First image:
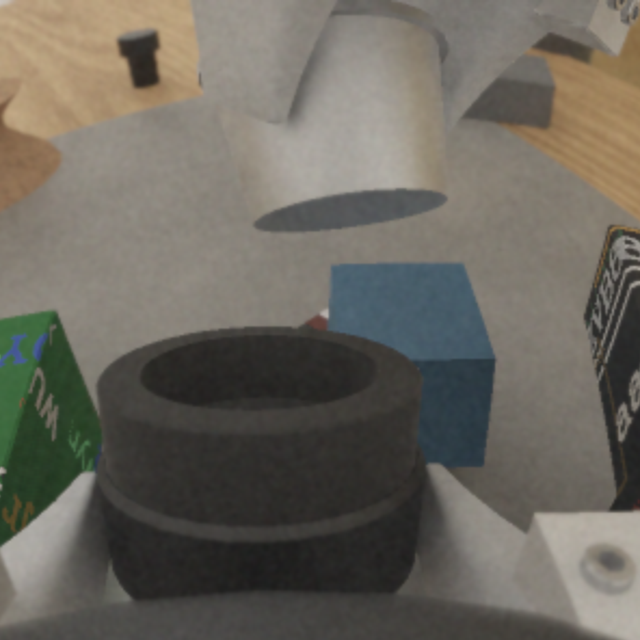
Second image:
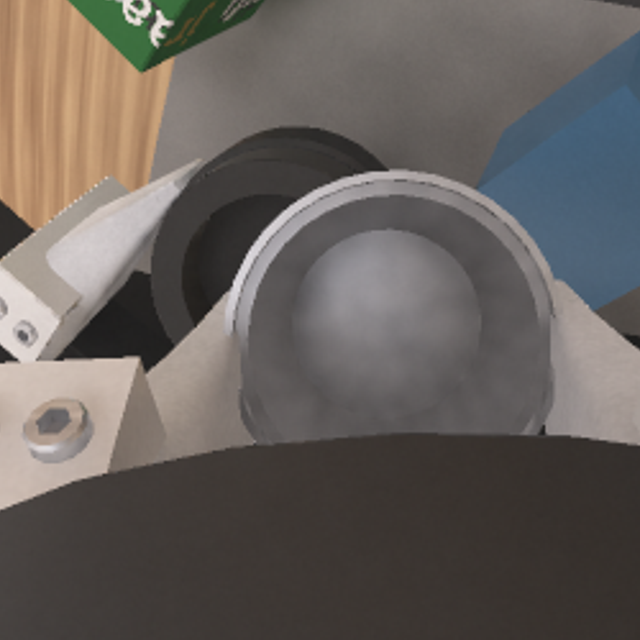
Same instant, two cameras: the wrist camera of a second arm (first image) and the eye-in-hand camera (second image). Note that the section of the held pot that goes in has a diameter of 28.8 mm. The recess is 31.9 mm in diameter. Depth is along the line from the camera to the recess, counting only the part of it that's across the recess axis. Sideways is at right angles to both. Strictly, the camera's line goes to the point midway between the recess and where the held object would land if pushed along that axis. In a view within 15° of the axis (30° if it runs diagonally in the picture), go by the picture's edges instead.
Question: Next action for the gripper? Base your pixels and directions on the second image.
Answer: Tilt the held pot's back end 18 degrees away from the camera, pivoting on its leading end. Move the held pot 19 mm left and 8 mm away from the camera. Then push it straight in.
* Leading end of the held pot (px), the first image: (350, 212)
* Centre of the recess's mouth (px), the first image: (258, 366)
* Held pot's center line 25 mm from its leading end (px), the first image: (323, 62)
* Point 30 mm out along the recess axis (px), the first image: (254, 138)
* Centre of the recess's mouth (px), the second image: (271, 286)
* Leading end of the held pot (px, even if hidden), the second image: (386, 324)
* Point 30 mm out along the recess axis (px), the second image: (230, 362)
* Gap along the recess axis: 19 mm
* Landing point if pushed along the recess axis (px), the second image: (392, 279)
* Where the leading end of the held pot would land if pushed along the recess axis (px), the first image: (347, 335)

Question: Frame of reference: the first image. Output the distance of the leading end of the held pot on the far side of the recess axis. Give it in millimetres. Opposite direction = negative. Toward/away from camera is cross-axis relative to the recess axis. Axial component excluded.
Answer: +16

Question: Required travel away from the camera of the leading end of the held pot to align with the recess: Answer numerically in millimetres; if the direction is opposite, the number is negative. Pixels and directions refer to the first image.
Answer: -16
